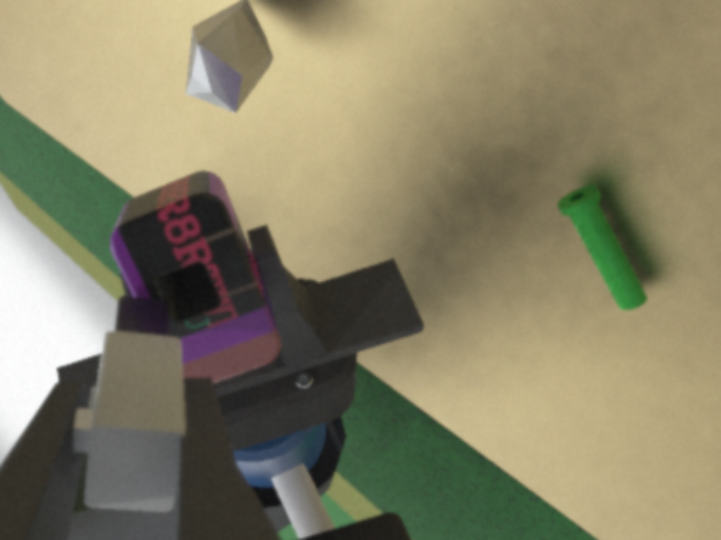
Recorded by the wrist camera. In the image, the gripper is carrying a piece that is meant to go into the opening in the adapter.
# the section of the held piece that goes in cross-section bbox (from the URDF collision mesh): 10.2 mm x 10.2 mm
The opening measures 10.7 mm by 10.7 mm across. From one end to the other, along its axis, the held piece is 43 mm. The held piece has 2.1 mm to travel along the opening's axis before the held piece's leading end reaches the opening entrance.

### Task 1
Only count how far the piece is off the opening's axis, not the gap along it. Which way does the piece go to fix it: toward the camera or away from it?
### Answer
Toward the camera, 6.2 mm.
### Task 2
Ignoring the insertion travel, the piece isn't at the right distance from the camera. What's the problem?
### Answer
It's too far from the camera.
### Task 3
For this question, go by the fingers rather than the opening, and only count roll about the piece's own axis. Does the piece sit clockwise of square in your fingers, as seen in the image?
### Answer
Yes
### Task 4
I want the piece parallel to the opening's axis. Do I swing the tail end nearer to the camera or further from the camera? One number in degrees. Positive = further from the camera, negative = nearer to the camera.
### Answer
-6
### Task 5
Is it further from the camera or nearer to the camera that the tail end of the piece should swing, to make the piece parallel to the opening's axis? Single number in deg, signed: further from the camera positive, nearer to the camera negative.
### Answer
-6
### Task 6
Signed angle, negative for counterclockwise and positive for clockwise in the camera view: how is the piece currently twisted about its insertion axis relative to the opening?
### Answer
31°
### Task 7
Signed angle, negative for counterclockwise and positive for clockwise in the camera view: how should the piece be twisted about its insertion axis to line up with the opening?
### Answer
-31°
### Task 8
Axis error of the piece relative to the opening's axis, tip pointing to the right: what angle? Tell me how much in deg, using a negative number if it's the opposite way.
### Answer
-4
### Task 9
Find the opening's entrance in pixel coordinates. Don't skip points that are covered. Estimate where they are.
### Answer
x=188, y=292
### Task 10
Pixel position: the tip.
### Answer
x=141, y=318
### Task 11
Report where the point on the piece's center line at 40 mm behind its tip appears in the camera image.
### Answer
x=134, y=455
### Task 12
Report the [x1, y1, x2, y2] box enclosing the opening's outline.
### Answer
[153, 259, 222, 323]
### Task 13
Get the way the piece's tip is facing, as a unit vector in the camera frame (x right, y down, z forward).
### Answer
[-0.08, -0.53, 0.84]
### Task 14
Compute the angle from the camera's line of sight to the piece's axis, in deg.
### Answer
31°
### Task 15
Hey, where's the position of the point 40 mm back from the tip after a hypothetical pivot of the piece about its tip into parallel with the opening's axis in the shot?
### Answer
x=117, y=431
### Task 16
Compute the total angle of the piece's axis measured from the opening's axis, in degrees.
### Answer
7°
